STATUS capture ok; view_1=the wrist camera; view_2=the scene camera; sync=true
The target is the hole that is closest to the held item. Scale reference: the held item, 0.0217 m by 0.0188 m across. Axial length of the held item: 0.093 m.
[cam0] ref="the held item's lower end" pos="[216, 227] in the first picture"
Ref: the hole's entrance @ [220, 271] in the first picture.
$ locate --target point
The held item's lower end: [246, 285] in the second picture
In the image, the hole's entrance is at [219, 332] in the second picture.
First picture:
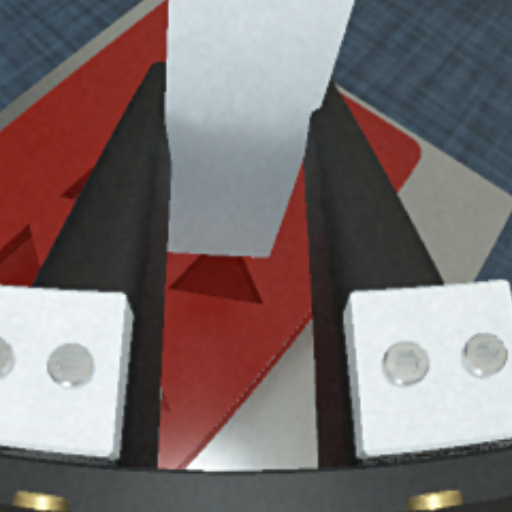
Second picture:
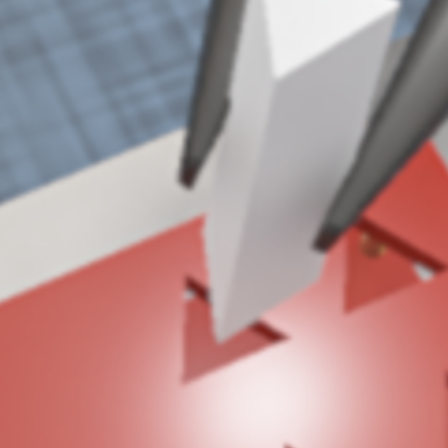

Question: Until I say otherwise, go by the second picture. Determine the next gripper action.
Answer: Roll the held item 8 degrees clockwise, as seen from its back end. Shift the held item 2.0 mm left and 1.1 mm farther from the camera. Then guide it straight in.
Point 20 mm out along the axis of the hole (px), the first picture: [225, 237]
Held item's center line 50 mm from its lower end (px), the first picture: [243, 68]
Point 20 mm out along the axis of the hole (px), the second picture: [234, 283]
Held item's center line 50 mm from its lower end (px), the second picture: [278, 150]
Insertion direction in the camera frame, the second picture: [0.00, 0.41, 0.91]
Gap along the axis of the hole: 23.0 mm
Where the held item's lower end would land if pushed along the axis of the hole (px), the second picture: [229, 340]
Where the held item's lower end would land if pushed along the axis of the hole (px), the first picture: [211, 268]
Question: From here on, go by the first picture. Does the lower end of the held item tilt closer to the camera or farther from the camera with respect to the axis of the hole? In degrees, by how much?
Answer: Closer, 2 degrees
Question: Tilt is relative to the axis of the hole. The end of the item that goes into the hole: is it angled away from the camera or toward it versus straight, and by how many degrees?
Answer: Toward the camera, 2°
